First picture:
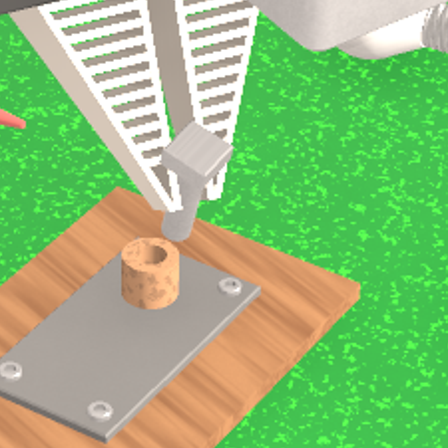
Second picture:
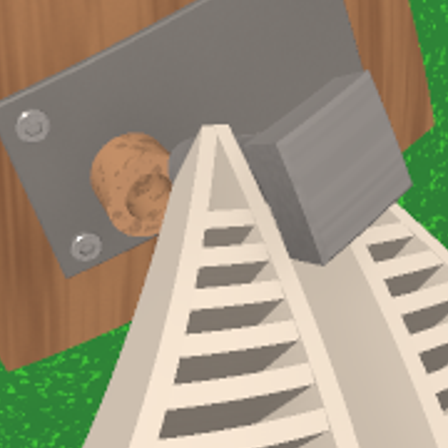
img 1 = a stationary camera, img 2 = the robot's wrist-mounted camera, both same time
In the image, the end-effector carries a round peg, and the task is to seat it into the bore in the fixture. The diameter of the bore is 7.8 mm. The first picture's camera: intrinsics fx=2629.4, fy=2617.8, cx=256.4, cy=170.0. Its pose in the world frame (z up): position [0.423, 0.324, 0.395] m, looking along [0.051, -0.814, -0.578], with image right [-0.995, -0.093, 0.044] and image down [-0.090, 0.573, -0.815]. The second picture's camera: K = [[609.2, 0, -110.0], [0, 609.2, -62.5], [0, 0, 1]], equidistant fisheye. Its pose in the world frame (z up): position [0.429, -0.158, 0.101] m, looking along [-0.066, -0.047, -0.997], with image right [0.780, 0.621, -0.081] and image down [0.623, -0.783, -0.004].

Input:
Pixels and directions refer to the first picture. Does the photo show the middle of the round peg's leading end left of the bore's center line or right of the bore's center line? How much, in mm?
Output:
6 mm right
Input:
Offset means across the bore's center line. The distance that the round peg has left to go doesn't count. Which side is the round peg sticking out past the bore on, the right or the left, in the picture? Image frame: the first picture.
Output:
right
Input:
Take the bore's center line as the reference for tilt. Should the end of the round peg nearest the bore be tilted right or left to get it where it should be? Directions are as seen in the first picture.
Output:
right
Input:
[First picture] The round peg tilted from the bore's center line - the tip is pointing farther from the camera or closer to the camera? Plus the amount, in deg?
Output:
17° farther
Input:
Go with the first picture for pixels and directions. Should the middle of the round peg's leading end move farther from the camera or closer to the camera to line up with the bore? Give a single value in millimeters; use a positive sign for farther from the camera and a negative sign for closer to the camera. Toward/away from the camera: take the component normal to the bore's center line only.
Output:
+9
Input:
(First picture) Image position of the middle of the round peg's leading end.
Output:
[175, 229]
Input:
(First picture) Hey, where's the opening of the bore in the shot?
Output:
[150, 254]
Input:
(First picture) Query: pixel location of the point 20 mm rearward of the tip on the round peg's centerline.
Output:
[190, 178]
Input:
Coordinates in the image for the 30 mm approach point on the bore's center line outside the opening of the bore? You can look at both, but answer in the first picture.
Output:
[153, 151]
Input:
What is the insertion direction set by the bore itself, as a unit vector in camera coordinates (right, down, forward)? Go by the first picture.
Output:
[-0.04, 0.81, 0.58]
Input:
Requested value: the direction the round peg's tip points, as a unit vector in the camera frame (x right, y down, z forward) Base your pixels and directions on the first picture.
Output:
[-0.18, 0.60, 0.78]
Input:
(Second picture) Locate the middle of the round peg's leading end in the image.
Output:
[191, 165]
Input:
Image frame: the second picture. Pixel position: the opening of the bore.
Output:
[150, 197]
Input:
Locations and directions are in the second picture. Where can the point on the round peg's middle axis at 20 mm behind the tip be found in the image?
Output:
[278, 167]
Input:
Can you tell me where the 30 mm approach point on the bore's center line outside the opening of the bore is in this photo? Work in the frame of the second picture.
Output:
[232, 300]
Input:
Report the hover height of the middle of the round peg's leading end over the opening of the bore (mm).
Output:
14
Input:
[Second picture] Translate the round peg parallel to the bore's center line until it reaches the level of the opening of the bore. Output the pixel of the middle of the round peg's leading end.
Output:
[155, 132]
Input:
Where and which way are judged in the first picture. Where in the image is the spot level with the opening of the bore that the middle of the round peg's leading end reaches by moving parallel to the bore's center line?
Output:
[174, 277]
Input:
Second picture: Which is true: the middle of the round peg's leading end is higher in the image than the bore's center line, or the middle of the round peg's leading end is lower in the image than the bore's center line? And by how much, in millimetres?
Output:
10 mm higher
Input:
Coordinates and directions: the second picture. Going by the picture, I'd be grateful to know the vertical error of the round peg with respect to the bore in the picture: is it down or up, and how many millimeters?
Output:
Up, 10 mm
